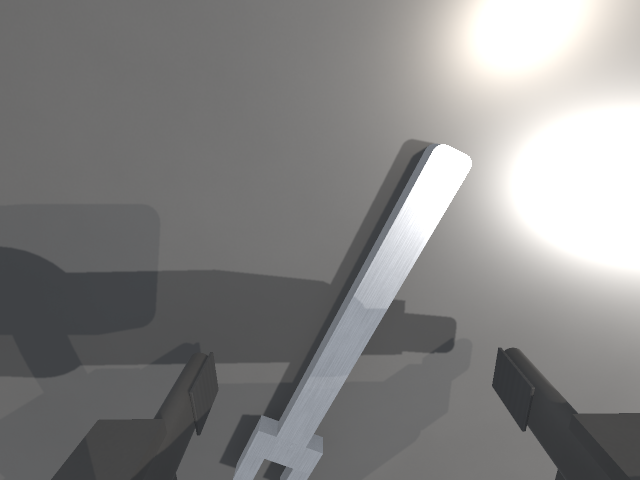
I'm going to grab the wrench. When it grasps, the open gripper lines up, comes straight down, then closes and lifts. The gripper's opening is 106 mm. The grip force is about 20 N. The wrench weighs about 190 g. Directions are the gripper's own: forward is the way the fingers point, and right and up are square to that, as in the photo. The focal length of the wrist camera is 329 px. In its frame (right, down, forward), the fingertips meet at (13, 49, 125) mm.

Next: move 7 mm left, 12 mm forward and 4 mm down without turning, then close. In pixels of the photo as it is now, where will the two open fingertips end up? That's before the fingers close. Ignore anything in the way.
(209, 359) and (460, 355)

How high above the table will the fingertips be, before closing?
6 mm

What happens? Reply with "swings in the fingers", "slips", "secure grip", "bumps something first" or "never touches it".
secure grip

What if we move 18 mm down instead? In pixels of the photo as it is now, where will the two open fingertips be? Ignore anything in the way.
(221, 408) and (488, 405)
